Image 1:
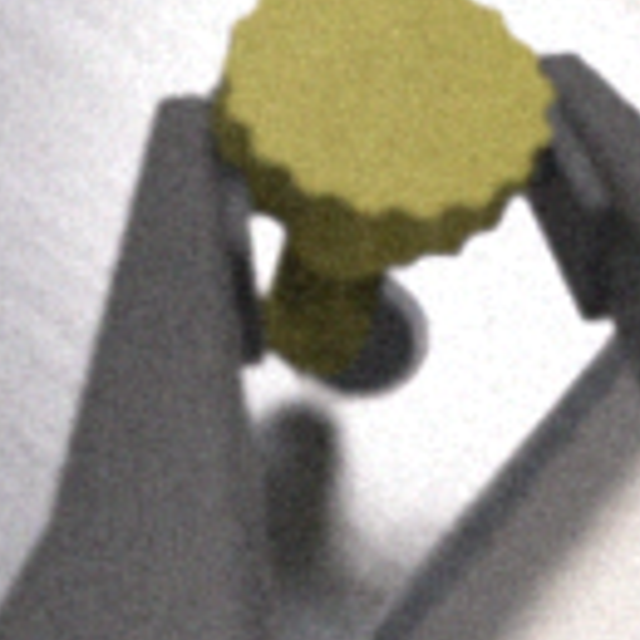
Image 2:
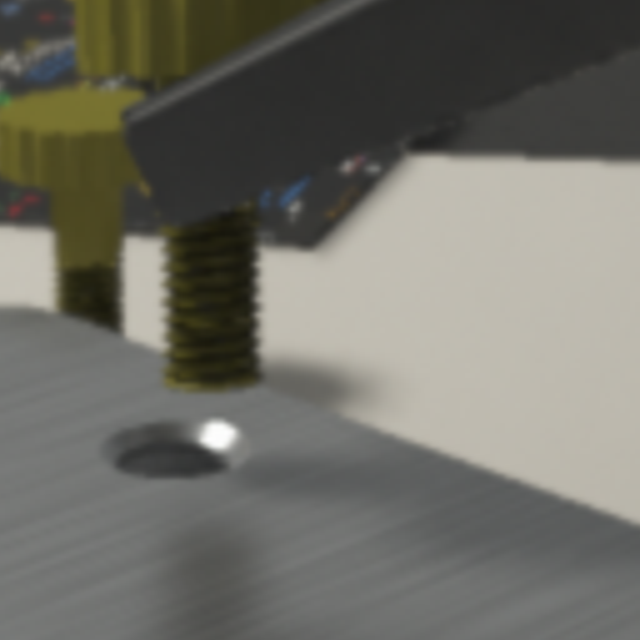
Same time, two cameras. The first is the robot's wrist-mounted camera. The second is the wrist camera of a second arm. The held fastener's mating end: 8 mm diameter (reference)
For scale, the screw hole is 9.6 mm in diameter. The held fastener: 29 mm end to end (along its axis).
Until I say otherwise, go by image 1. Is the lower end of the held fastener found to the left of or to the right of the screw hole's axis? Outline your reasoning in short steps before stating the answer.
Lower end at x=310, y=330, screw hole at x=355, y=333
Gap along the axis ≈ 6.8 mm
Pushed straight in, it lands at x=311, y=373
Its miss has a component of 43.4 px to the left
Scale that way ≈ 13.13 px/mm
Offset = 43.4 / 13.13 = 3.3 mm
=> left
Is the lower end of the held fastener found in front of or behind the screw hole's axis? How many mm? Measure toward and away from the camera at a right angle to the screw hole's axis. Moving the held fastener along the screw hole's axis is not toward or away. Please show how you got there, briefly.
Image 1: lower end at x=310, y=330, screw hole at x=355, y=333
Image 2: lower end at x=212, y=383, screw hole at x=174, y=449
Let g be the gap along the axis, d the offset away from image 1's camera, and s the offset to the right in image 1
s ≈ -3.3 mm
In image 1 it looks 0.0 mm out along the axis: 0.47 g + 0.88 d + 0.03 s = 0.0
In image 2 it looks 4.9 mm out along the axis: 0.93 g + 0.06 d + 0.37 s = 4.9
Solving: g = 6.8 mm, d = -3.5 mm
=> in front, 3.5 mm
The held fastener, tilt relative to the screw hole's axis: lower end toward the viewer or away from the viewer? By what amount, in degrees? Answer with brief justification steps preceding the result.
If it were straight, the held fastener would be seen about 28° from end-on
It's seen about 31° from end-on
Its tail end leans 31 - 28 = 3° away from the viewer, so its lower end points toward the viewer
=> toward, 3°
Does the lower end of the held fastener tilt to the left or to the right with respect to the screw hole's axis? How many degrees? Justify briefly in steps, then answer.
Lower end at x=310, y=330
20 mm back along its center line: x=360, y=166
If it were straight, that would be at x=307, y=175
The difference has a component of 52.9 px to the right
At about 16.38 px/mm, that's 52.9 / 16.38 = 3.2 mm
Its tail end leans asin(3.2 / 20) = 9° that way, so its lower end points to the left
=> left, 9°
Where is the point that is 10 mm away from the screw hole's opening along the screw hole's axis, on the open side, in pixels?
x=357, y=266
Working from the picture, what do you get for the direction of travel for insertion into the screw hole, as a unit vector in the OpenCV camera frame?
[0.04, 0.58, 0.82]
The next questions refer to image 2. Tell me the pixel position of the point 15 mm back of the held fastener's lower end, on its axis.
x=209, y=180
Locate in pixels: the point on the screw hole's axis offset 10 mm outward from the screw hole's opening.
x=174, y=327
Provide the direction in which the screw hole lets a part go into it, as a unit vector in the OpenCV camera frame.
[0.04, 0.86, 0.51]
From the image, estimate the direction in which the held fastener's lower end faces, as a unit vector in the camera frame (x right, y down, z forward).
[0.05, 0.93, 0.36]
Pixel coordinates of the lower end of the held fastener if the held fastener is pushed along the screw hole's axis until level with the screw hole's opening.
x=212, y=467
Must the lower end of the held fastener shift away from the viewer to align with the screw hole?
yes
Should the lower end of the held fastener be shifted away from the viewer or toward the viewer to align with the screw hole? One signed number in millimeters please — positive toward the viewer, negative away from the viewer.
-3.8
